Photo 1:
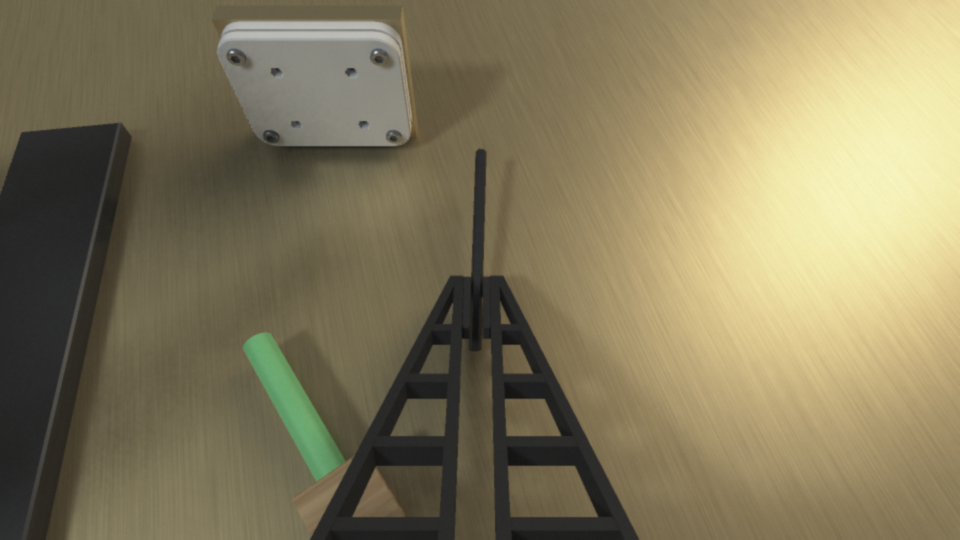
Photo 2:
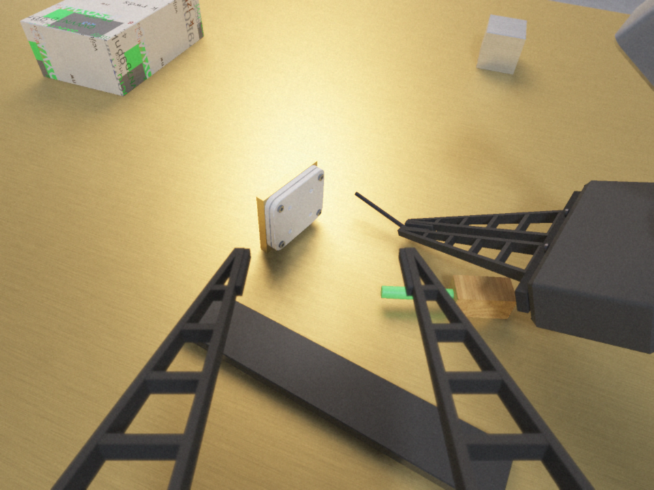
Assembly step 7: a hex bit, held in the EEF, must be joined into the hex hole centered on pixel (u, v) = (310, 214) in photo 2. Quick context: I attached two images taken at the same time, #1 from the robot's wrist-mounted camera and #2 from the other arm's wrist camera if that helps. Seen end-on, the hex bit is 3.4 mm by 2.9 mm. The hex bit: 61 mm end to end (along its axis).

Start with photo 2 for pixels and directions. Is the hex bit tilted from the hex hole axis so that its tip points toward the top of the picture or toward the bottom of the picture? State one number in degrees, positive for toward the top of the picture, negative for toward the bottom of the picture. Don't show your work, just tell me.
7
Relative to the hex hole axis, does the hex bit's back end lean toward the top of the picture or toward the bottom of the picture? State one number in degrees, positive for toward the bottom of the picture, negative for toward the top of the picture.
7
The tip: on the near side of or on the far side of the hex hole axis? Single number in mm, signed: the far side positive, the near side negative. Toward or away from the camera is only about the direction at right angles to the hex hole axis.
24
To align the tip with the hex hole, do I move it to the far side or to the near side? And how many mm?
24 mm to the near side
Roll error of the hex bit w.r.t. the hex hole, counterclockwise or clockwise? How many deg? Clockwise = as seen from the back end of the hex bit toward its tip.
Hard to tell from this view: somewhere between 9 deg clockwise and 19 deg counterclockwise. A closer look or another angle would help.
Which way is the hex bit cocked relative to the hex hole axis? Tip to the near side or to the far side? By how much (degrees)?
6 deg to the near side
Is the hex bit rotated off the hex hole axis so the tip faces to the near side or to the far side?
Near side
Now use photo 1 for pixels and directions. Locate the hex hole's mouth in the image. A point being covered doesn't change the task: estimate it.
(363, 125)
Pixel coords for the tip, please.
(481, 151)
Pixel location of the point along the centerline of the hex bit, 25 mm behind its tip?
(478, 225)
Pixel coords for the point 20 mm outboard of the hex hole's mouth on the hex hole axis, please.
(357, 175)
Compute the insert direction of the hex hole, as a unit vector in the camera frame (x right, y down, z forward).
[0.00, -0.87, 0.50]
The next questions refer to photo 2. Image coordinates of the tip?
(355, 193)
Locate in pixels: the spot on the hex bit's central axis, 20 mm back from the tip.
(377, 208)
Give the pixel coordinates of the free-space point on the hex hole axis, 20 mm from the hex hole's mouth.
(334, 227)
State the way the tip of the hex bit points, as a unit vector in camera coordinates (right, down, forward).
[-0.76, -0.58, 0.28]
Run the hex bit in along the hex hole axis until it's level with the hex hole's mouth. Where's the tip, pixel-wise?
(342, 186)
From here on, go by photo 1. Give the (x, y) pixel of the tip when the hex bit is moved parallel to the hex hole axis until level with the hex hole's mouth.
(481, 122)
